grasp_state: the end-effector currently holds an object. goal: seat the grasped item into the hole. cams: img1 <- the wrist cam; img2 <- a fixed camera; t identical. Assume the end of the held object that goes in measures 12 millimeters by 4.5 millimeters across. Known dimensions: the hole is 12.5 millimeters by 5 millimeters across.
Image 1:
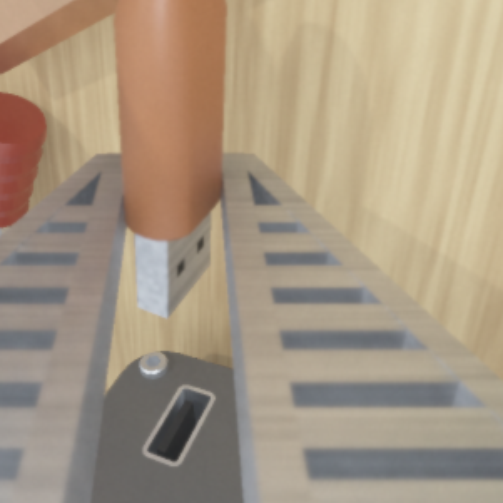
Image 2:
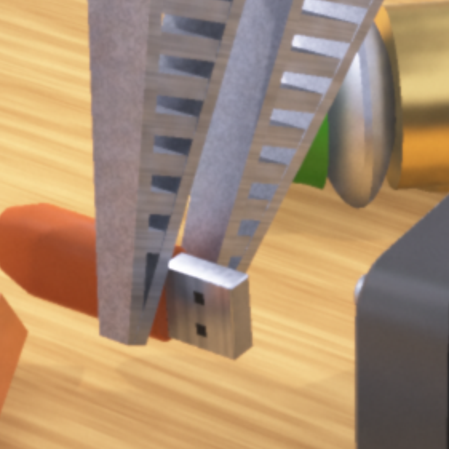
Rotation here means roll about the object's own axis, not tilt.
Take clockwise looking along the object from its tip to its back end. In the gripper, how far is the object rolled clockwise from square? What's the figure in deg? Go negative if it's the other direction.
-28
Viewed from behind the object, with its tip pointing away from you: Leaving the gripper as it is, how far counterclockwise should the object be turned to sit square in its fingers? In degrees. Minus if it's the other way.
28
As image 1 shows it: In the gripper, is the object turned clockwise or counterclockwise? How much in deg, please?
Clockwise, 28 degrees
